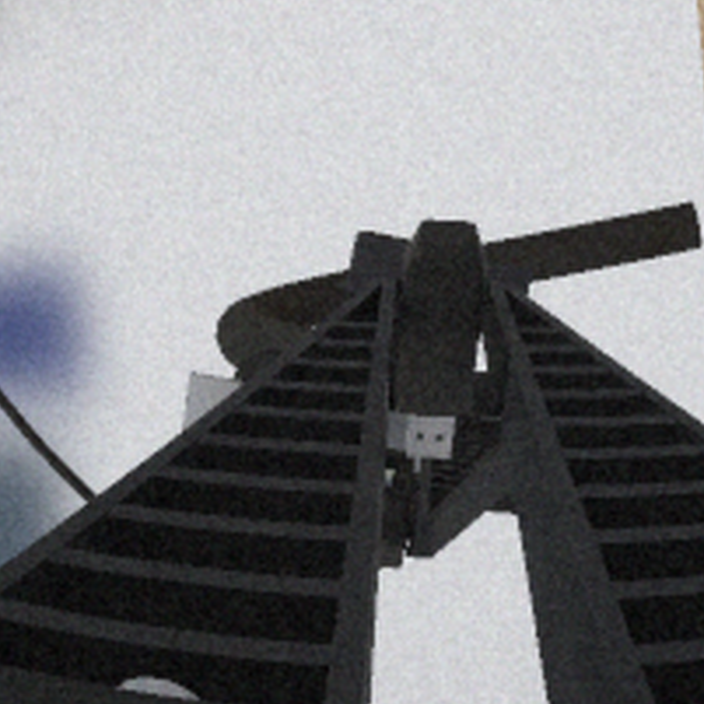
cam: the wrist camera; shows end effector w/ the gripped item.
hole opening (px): x=375, y=468
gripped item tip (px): x=427, y=444
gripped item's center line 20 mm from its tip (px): x=435, y=365
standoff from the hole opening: 1.1 mm
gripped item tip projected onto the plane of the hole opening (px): x=427, y=448
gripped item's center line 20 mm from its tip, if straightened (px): x=434, y=365

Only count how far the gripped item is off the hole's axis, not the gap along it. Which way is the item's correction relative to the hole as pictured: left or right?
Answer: Left

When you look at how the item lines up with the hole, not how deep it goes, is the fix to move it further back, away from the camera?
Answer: No

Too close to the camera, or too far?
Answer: Too far.

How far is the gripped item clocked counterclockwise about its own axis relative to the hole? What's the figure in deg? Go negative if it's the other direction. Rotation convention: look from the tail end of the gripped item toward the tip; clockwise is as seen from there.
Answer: 8

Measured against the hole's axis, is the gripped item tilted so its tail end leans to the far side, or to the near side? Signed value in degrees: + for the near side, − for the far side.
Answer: 0
